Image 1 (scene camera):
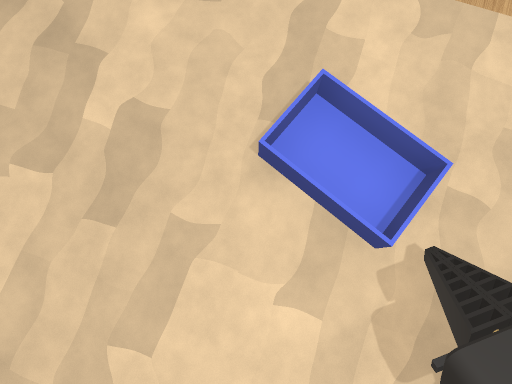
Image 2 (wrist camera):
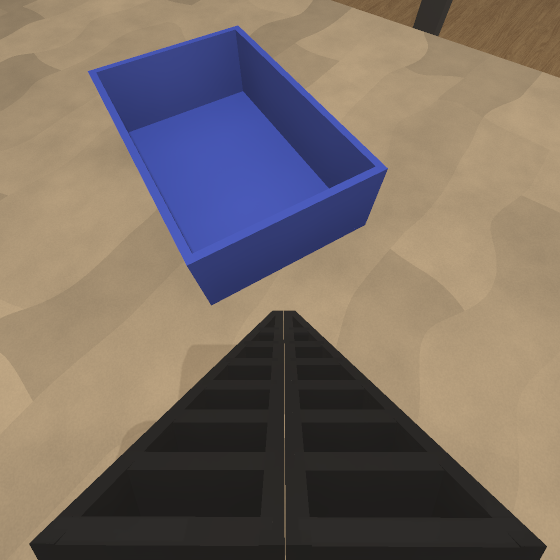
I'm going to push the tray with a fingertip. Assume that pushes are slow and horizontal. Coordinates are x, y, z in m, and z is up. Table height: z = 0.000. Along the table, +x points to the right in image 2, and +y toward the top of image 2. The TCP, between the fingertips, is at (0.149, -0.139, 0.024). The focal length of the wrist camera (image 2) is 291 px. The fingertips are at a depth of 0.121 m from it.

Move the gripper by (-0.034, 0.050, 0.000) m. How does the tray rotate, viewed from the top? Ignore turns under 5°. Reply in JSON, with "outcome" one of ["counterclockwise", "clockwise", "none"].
{"outcome": "clockwise"}
